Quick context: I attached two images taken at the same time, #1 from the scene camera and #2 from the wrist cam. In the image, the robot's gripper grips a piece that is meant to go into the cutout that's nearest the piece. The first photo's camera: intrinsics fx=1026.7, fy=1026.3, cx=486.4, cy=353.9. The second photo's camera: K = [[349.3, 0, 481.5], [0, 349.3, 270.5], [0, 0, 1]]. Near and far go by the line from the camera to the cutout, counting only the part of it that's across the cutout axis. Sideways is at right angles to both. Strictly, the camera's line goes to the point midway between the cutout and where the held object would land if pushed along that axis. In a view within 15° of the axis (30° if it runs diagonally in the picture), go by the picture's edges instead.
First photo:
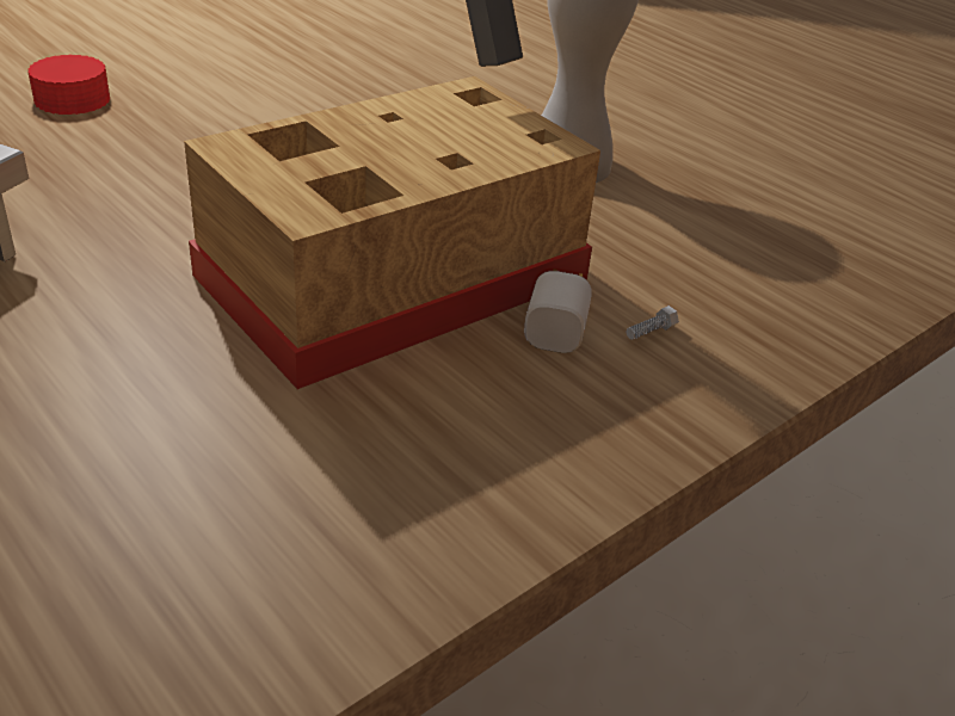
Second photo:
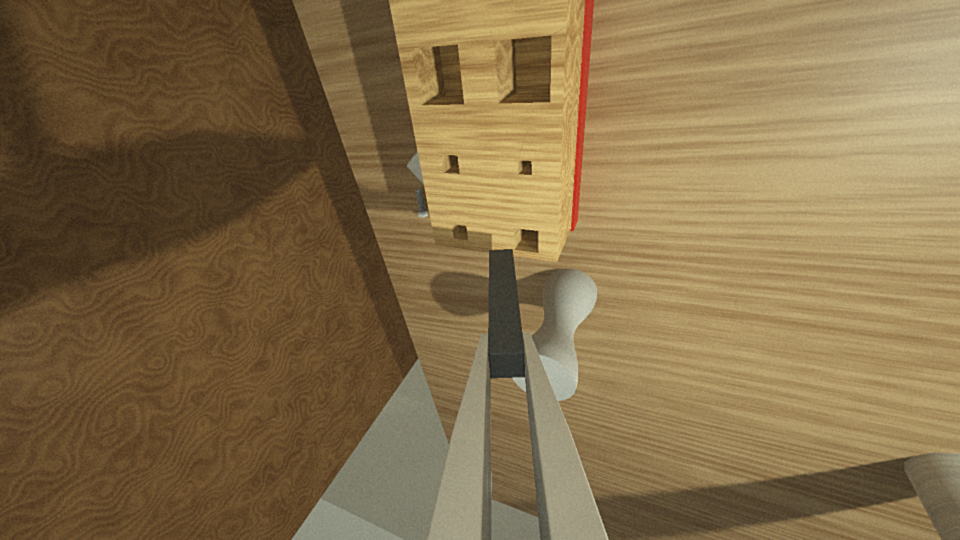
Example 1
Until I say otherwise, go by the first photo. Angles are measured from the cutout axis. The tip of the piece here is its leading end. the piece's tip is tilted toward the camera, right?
yes
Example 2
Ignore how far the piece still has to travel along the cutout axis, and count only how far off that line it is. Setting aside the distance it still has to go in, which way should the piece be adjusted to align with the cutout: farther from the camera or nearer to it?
Farther
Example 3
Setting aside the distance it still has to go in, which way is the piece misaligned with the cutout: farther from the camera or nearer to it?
Nearer
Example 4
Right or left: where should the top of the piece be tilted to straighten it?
right
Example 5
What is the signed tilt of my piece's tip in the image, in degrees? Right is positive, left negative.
16.7°
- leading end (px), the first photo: [501, 62]
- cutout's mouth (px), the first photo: [477, 96]
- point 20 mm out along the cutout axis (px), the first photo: [480, 58]
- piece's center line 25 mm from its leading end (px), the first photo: [490, 9]
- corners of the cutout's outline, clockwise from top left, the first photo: [452, 93], [481, 87], [502, 99], [473, 106]
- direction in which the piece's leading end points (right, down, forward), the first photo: [0.21, 0.90, 0.37]
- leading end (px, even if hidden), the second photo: [501, 259]
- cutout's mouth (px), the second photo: [526, 240]
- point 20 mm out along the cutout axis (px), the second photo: [517, 255]
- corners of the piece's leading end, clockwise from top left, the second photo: [490, 250], [511, 249], [512, 267], [491, 268]
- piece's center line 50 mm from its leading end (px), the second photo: [503, 302]
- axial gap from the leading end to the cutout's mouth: 21 mm
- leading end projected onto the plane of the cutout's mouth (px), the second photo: [511, 243]
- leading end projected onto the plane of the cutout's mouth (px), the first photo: [497, 103]
